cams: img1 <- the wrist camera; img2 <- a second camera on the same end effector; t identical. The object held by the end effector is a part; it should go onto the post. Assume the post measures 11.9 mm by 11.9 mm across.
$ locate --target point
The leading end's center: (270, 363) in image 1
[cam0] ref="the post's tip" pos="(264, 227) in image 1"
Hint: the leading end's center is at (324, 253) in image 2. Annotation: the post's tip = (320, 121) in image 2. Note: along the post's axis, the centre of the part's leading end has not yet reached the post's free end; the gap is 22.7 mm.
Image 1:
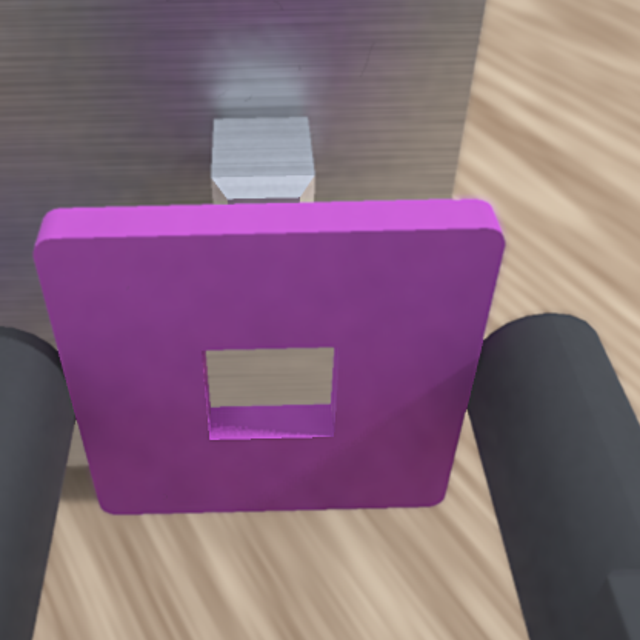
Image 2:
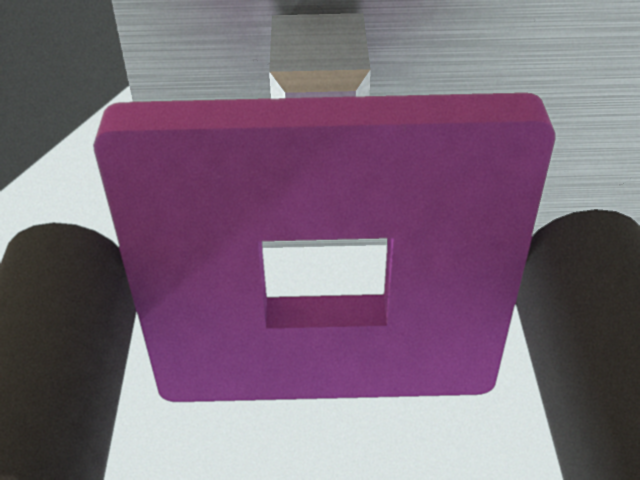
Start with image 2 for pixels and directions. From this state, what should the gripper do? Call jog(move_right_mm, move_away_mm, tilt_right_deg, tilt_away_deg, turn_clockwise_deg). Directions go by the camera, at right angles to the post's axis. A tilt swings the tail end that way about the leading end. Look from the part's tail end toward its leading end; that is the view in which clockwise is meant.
jog(0.1, -0.1, 0, 0, 0)

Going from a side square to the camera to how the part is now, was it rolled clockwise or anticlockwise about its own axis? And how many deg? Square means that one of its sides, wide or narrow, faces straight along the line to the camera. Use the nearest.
clockwise, 1 degree

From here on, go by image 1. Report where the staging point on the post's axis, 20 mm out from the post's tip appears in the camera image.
(268, 344)

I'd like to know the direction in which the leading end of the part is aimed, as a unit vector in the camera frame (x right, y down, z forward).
[-0.02, -0.69, 0.72]

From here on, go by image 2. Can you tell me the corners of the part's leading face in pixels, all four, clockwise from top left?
(98, 100), (547, 89), (486, 363), (165, 371)

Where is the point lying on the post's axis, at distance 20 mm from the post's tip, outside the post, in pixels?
(325, 234)

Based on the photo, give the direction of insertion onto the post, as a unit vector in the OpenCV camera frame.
[-0.02, -0.69, 0.72]

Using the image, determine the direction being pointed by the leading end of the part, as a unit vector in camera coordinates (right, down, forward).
[-0.02, -0.69, 0.72]

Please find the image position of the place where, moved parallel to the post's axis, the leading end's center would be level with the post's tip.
(319, 122)

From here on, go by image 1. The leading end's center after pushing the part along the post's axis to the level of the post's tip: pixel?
(265, 227)

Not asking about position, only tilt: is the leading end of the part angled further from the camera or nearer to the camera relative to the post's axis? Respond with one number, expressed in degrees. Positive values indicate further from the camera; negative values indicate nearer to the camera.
0
